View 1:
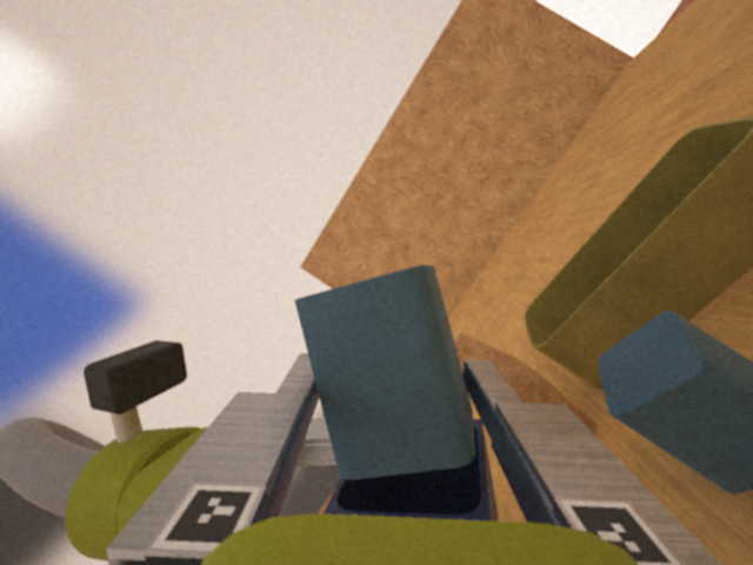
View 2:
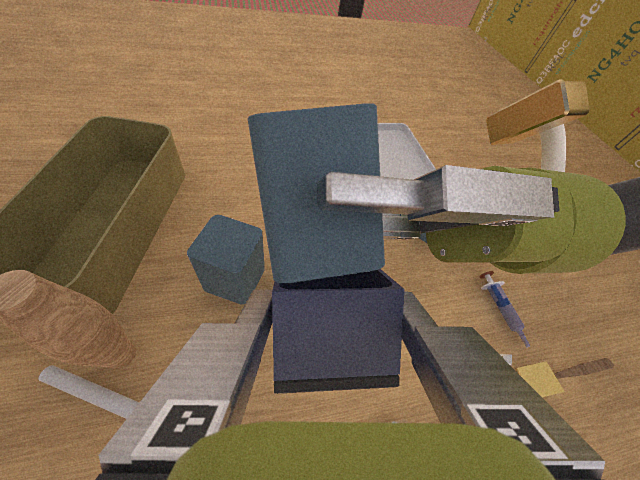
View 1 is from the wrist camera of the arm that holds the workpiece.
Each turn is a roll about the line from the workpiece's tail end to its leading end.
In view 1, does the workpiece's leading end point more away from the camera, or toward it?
Away
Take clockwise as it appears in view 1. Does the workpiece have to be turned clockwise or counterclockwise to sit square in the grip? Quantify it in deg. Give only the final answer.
Counterclockwise, 14.3 deg
